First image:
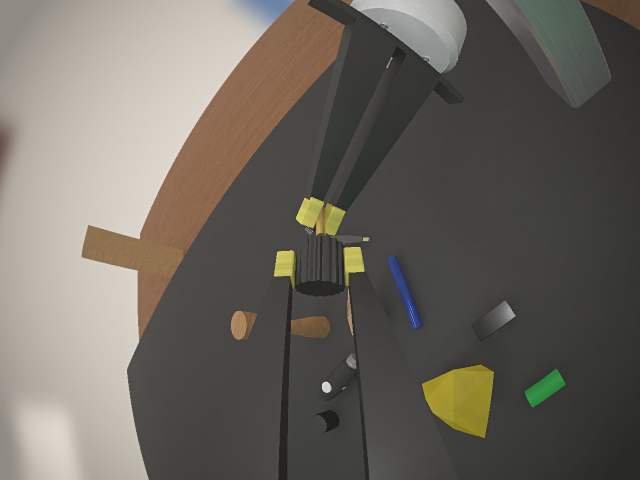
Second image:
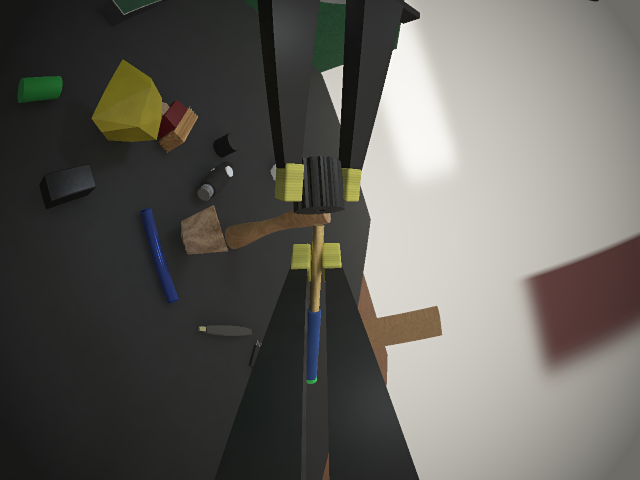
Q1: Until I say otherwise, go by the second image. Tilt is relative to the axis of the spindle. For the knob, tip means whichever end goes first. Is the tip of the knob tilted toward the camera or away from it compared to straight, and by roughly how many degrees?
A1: Toward the camera, 16°
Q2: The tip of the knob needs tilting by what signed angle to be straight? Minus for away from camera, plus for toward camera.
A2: -16°
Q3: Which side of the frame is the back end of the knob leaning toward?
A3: Left
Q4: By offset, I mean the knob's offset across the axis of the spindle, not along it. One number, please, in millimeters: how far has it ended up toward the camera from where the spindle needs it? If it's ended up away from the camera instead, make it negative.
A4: -1 mm
